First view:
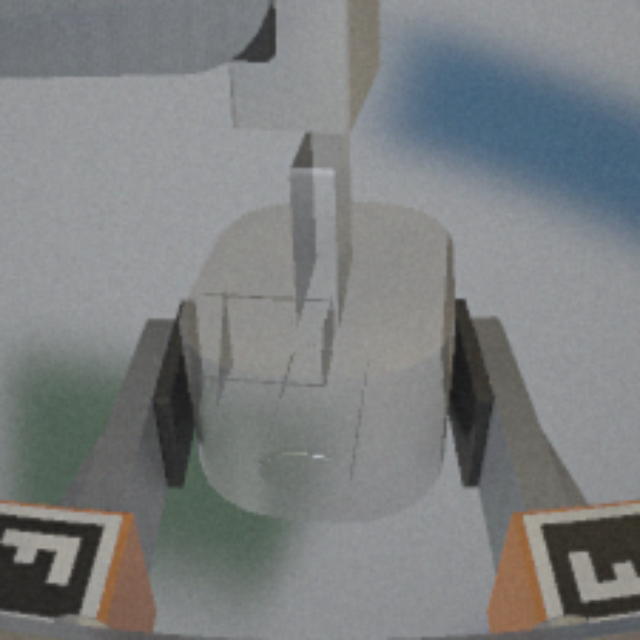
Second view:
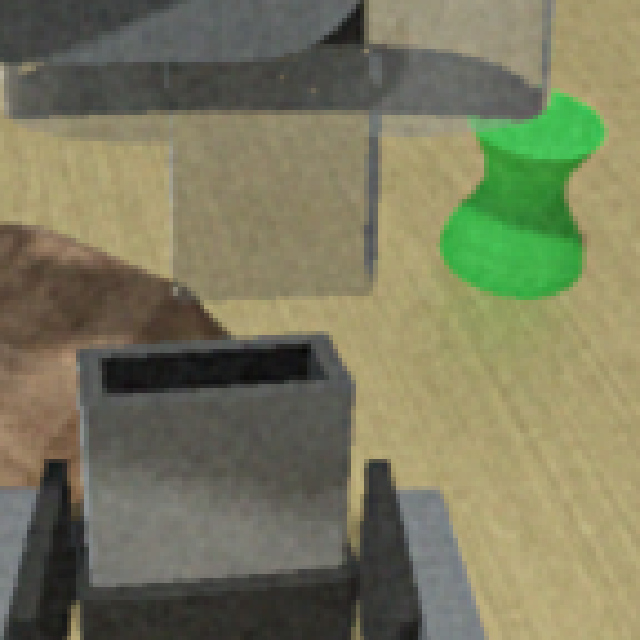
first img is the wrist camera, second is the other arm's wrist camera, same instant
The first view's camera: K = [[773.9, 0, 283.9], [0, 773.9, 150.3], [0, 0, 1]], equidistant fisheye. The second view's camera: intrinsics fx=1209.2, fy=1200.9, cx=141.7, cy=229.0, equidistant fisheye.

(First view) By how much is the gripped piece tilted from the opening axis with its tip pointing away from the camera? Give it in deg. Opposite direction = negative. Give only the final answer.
0
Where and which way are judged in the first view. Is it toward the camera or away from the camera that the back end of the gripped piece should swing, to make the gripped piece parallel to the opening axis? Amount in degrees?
0°
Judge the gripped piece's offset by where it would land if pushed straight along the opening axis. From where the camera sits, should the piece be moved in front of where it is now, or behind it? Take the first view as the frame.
in front
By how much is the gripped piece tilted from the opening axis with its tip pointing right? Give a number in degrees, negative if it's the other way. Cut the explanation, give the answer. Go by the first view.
-1
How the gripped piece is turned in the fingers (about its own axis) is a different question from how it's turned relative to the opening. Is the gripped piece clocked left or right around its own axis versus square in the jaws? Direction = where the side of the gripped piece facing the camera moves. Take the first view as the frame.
Left
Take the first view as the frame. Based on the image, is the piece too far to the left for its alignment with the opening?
No
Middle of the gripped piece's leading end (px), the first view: (321, 141)
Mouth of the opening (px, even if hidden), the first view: (314, 93)
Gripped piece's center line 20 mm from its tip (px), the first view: (326, 283)
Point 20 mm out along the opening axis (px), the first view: (318, 251)
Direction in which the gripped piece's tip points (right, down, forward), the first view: [-0.05, -0.93, -0.36]
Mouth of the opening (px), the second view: (211, 368)
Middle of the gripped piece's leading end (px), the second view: (272, 288)
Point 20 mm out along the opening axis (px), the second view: (210, 158)
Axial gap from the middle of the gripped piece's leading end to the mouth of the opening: 7.8 mm
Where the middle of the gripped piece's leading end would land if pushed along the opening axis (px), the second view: (270, 366)
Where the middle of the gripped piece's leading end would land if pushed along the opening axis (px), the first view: (320, 80)
